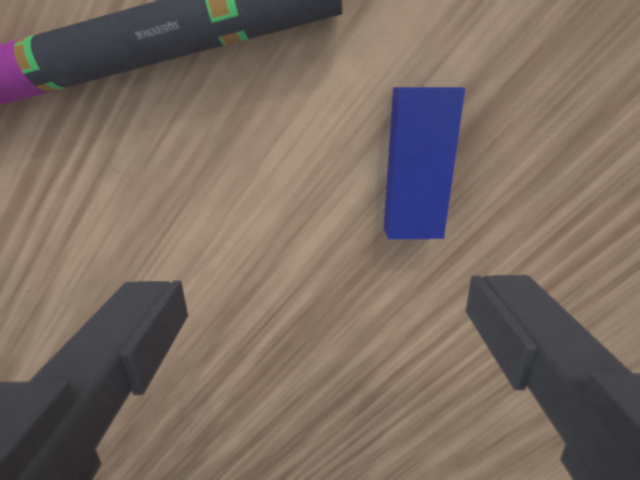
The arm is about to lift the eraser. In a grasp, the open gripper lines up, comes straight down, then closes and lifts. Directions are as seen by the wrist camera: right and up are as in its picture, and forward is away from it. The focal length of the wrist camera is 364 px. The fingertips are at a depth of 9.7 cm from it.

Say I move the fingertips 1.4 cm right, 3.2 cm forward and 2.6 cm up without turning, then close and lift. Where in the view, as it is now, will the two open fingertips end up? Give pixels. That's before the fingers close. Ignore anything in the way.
[257, 209] and [469, 205]

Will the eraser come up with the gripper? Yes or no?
No

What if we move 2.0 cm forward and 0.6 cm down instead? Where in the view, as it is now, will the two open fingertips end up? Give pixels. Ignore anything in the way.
[208, 307] and [442, 304]

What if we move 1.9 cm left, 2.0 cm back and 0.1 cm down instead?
[60, 316] and [415, 310]

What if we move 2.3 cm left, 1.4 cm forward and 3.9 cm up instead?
[128, 164] and [373, 159]
